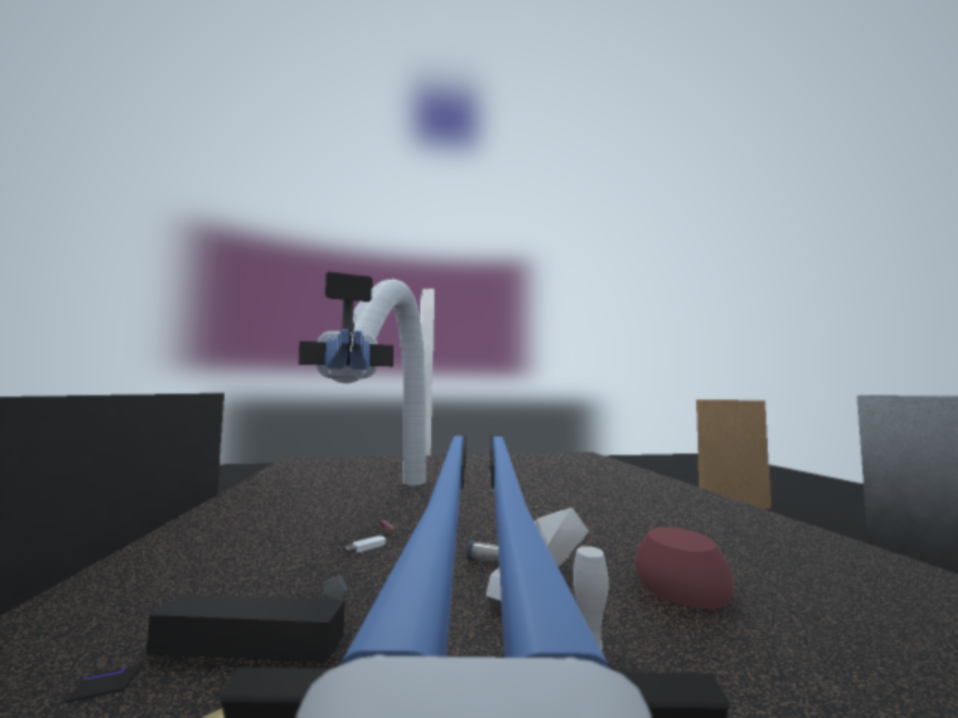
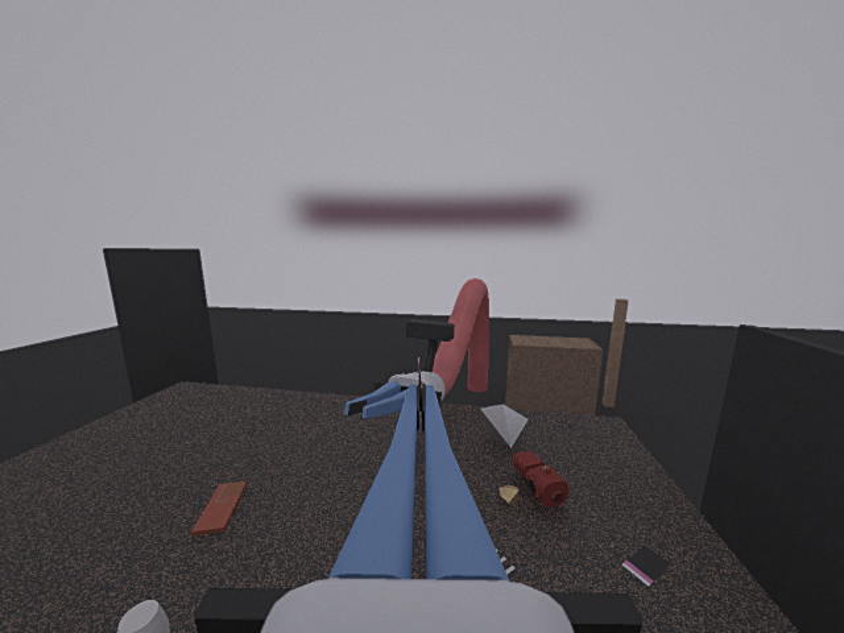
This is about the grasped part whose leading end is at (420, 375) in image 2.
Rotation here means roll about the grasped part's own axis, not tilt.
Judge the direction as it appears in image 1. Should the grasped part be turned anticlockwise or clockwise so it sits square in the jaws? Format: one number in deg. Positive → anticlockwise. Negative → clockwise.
6.6

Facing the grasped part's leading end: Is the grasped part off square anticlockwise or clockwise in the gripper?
clockwise

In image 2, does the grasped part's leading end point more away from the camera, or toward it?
away

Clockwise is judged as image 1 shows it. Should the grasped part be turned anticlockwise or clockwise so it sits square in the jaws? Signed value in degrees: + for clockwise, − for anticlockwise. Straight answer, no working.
-6.6
